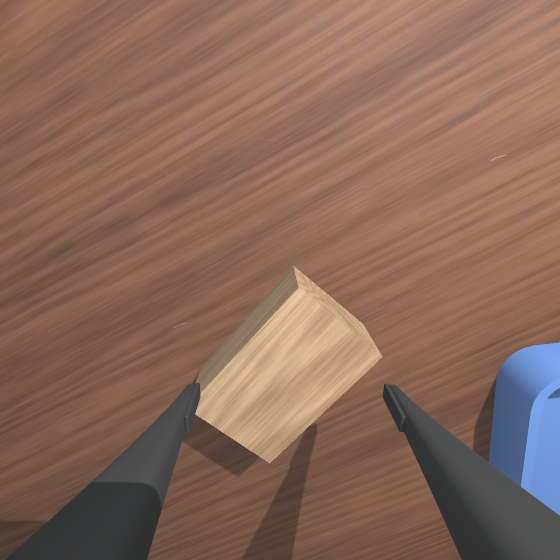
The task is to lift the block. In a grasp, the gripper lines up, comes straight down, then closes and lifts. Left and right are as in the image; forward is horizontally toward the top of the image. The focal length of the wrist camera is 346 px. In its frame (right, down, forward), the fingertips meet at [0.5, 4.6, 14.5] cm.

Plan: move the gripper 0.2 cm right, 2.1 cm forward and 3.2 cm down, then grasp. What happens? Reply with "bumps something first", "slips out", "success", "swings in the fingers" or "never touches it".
slips out

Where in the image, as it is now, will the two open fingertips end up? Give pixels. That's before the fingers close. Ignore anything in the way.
[213, 313] and [370, 315]

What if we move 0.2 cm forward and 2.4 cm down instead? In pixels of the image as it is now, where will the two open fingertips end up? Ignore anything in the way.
[209, 356] and [368, 357]

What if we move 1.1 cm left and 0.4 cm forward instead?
[172, 381] and [357, 382]

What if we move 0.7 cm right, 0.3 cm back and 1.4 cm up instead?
[212, 417] and [412, 417]
